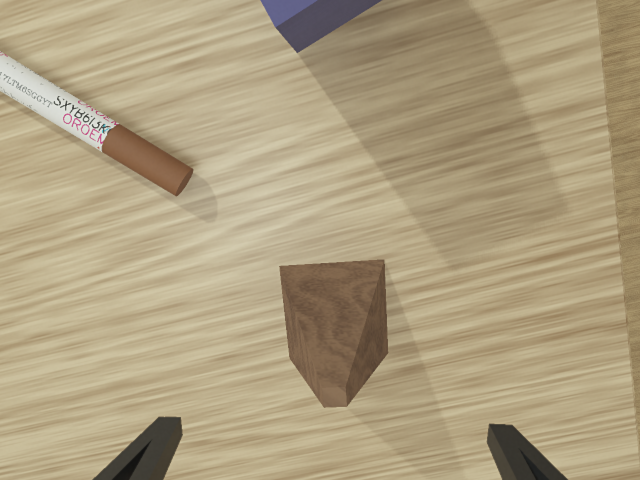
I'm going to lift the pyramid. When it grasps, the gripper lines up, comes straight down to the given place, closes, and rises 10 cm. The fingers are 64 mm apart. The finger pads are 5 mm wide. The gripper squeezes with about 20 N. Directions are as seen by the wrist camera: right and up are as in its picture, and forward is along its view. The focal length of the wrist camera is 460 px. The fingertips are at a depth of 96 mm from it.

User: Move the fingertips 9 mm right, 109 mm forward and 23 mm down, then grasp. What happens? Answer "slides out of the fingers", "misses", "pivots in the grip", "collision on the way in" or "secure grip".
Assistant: secure grip

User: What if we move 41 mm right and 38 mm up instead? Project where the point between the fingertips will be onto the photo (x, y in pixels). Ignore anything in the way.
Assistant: [531, 247]

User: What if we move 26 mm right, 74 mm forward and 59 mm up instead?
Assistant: [397, 188]
